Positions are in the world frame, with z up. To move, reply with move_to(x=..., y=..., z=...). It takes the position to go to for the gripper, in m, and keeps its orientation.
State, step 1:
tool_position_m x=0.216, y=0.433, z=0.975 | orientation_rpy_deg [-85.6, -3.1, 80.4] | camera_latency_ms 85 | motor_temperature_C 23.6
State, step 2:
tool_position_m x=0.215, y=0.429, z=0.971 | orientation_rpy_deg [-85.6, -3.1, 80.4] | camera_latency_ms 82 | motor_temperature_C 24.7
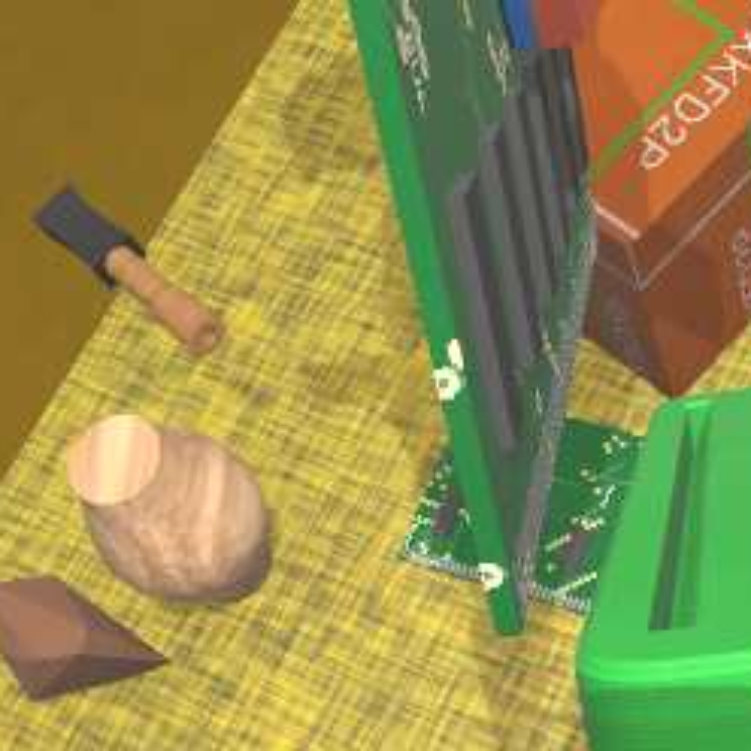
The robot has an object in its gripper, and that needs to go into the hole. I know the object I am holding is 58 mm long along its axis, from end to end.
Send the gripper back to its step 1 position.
move_to(x=0.216, y=0.433, z=0.975)
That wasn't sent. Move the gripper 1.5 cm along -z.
move_to(x=0.215, y=0.429, z=0.956)
